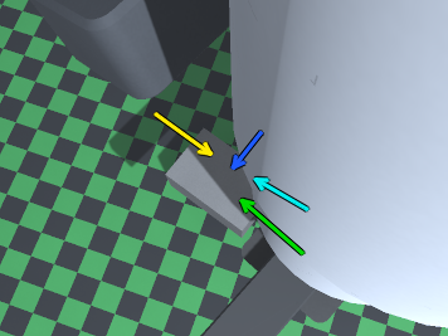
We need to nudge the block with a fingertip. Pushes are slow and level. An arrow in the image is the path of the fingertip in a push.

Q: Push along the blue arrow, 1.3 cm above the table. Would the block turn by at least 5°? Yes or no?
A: No

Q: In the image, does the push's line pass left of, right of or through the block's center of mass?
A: Through it

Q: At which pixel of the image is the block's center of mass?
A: (223, 183)

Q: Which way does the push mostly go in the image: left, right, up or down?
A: down
